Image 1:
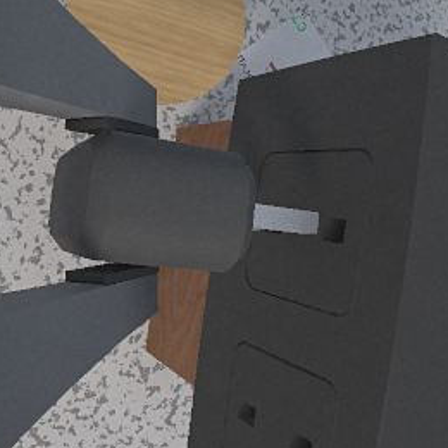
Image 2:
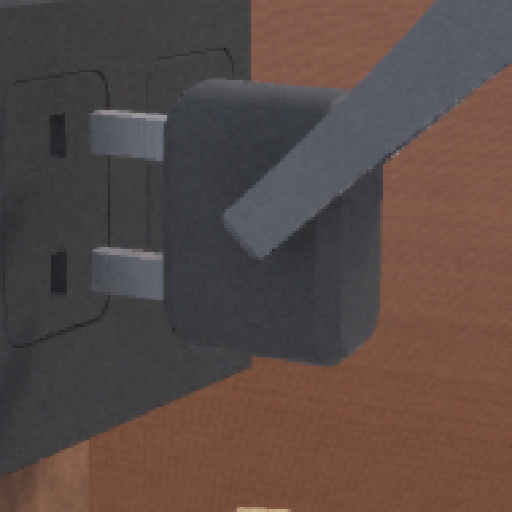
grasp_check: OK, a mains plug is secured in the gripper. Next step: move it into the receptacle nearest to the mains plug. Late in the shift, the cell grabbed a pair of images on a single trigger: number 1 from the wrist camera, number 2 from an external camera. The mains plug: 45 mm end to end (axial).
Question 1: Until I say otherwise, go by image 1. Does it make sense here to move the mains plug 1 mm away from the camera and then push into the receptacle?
No. Tilt the mains plug's rear end 2° towards the camera, pivoting on its leading end. Roll it 4° clockwise, as seen from its rear end. Then make that move, and slide it straight in.
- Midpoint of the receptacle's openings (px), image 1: [301, 225]
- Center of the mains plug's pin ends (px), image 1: [280, 222]
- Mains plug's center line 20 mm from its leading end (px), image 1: [192, 211]
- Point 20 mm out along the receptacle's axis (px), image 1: [220, 213]
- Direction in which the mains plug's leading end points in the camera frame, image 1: [0.84, 0.15, 0.53]
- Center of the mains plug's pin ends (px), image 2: [93, 199]
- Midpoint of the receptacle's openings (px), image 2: [58, 205]
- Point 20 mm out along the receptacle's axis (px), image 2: [171, 214]
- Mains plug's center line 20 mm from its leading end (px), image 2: [209, 213]
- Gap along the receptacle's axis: 6 mm
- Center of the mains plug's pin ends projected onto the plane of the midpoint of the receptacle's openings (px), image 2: [58, 197]
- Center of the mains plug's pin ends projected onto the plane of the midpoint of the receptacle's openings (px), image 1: [305, 226]

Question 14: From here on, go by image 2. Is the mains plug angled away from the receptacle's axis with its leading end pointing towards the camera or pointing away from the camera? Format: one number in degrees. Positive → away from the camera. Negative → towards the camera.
-1
